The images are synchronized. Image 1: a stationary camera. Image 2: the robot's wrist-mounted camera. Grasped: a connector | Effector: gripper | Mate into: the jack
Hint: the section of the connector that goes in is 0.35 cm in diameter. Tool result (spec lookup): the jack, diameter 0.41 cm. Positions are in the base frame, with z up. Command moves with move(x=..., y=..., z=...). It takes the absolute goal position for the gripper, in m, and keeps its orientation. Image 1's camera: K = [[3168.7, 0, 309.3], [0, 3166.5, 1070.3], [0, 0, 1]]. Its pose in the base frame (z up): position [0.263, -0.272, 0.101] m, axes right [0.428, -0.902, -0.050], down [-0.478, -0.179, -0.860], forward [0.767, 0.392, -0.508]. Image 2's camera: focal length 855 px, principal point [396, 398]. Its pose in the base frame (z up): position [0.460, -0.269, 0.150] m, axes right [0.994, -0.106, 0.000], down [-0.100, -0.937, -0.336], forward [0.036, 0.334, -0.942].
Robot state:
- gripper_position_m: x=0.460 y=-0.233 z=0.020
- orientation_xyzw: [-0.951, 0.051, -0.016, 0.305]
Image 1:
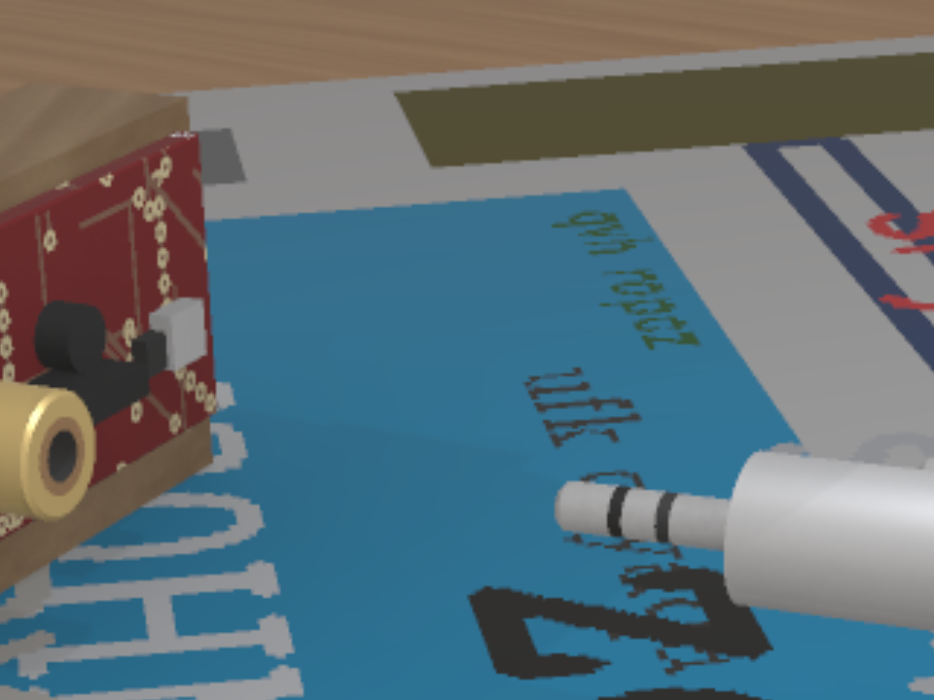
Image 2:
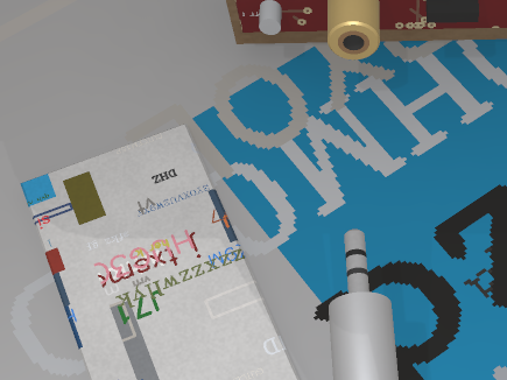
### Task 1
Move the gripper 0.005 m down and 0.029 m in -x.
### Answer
move(x=0.431, y=-0.233, z=0.015)
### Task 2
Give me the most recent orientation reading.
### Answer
[-0.951, 0.051, -0.016, 0.305]
